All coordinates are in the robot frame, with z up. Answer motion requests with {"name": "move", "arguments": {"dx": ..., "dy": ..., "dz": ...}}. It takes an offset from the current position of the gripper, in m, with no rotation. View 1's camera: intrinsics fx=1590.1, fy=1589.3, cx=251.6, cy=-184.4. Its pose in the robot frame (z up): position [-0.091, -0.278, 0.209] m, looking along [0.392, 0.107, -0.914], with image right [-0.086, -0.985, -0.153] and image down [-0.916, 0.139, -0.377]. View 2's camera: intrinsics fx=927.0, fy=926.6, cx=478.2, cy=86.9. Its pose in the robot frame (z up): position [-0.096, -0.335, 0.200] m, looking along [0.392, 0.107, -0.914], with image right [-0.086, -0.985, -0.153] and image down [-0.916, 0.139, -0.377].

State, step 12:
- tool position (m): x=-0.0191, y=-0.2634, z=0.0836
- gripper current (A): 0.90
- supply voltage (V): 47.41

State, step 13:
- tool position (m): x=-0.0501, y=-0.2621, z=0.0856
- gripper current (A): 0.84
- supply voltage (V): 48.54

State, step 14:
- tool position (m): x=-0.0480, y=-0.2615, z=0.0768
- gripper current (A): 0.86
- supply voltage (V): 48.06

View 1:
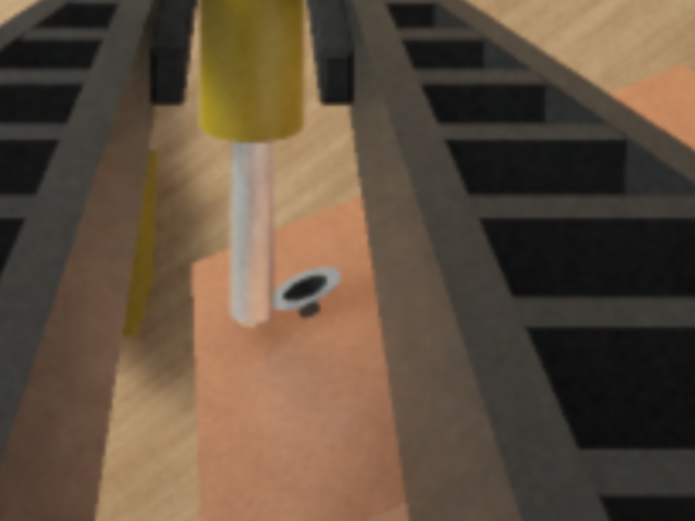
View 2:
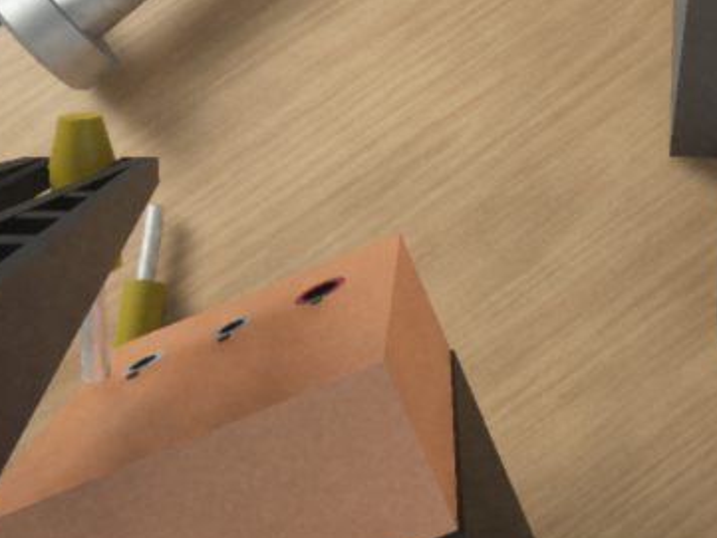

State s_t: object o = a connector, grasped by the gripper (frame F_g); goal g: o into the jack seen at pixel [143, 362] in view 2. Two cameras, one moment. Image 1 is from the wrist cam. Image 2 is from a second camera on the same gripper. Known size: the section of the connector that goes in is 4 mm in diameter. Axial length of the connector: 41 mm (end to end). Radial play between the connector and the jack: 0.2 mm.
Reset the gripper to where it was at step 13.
{"name": "move", "arguments": {"dx": -0.0021, "dy": -0.0006, "dz": 0.0088}}
